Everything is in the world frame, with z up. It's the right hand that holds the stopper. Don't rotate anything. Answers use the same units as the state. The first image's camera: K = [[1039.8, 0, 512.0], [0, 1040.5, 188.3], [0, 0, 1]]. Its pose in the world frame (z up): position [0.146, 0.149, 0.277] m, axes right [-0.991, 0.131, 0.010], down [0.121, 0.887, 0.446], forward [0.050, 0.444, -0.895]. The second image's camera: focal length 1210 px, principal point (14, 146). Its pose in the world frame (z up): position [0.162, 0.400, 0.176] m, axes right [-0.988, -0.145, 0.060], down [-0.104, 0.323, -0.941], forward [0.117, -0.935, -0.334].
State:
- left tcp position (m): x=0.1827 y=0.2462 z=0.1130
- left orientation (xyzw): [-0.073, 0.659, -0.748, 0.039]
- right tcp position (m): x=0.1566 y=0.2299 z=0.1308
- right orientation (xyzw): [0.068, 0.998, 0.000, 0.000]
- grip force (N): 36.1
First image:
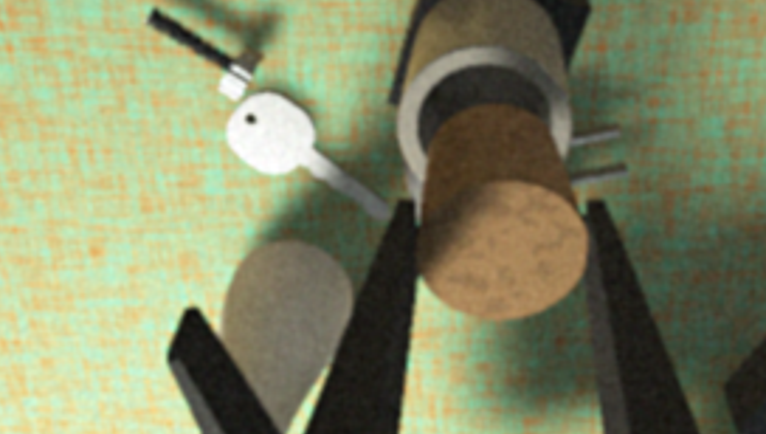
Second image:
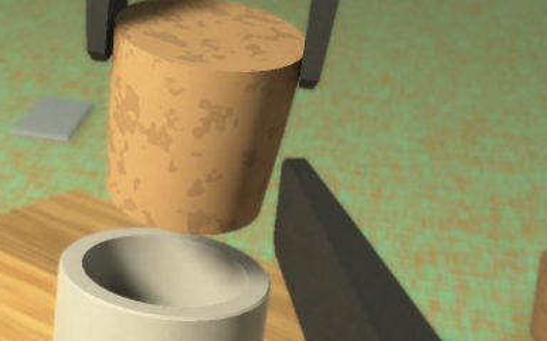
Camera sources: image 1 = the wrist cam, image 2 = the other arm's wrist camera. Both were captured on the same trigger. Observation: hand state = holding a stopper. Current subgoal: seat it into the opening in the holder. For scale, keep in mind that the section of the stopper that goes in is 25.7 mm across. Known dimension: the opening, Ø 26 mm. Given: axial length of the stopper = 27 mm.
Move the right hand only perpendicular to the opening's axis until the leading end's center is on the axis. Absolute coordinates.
x=0.1581 y=0.2290 z=0.1308
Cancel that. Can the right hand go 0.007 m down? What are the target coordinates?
x=0.1566 y=0.2299 z=0.1238
